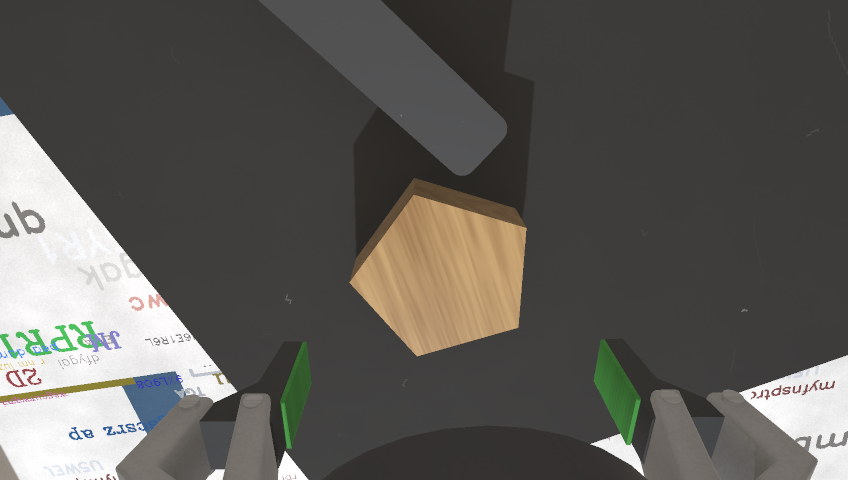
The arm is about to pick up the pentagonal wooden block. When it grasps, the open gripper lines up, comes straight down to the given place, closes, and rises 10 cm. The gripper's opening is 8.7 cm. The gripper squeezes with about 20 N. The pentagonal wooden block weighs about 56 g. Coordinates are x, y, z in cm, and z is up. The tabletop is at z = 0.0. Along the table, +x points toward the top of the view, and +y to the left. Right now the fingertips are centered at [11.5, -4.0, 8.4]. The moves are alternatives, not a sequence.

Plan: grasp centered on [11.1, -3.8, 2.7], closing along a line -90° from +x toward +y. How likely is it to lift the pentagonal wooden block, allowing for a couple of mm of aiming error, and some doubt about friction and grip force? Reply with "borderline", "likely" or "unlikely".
unlikely

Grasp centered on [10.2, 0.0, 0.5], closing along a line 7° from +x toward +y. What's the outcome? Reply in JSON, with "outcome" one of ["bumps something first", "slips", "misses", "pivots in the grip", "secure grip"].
{"outcome": "slips"}

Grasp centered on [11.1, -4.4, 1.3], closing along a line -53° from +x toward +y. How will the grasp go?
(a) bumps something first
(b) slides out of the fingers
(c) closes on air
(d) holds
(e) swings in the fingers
d

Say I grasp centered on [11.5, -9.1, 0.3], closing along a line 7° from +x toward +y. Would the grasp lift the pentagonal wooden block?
No.

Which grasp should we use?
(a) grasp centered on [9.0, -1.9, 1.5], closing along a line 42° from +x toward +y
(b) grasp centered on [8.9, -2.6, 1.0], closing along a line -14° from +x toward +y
(a)

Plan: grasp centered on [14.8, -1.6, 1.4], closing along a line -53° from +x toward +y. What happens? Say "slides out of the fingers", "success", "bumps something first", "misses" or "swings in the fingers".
bumps something first

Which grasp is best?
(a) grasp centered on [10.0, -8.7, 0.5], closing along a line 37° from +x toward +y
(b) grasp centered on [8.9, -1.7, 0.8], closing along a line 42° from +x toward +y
(b)
